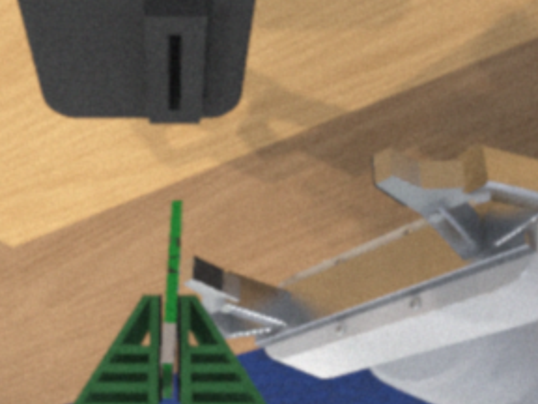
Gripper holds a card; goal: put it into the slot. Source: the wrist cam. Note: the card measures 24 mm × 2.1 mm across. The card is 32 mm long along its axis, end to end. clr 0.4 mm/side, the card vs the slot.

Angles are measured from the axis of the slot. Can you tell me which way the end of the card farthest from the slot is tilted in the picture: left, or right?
Left
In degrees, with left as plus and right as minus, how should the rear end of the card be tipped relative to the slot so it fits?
-3.3°
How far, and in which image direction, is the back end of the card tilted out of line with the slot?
3.3° to the left
